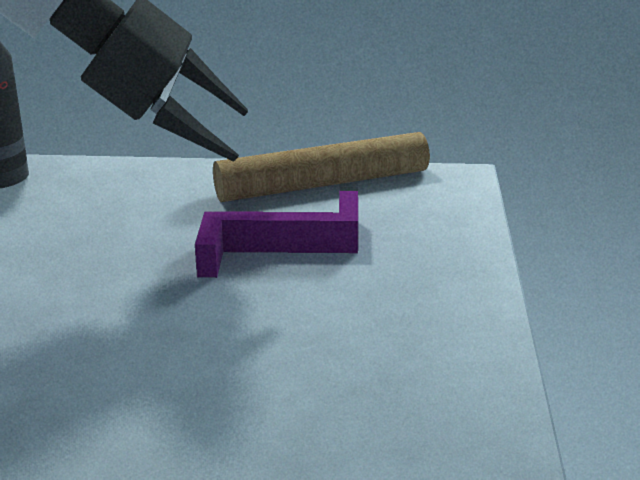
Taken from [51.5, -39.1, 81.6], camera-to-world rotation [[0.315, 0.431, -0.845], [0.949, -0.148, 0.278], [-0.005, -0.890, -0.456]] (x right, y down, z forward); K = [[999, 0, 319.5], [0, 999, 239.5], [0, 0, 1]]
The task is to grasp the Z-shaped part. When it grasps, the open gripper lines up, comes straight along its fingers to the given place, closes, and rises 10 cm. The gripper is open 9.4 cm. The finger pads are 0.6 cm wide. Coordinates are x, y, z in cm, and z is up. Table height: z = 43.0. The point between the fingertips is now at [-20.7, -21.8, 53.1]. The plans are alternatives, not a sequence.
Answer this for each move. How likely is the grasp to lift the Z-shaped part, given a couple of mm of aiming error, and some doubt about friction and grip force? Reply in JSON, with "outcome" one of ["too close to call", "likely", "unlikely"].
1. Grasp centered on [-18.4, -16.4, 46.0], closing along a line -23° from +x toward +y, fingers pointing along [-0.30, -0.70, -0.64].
{"outcome": "likely"}
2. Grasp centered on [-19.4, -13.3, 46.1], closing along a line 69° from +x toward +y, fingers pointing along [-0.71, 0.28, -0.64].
{"outcome": "unlikely"}
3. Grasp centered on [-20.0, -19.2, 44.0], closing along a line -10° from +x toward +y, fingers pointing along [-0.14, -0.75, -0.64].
{"outcome": "likely"}
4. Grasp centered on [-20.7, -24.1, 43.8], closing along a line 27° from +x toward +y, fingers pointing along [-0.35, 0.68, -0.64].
{"outcome": "likely"}
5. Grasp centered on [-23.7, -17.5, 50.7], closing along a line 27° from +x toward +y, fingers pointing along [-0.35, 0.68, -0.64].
{"outcome": "unlikely"}
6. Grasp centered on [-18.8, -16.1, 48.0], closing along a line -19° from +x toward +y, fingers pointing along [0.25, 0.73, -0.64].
{"outcome": "unlikely"}
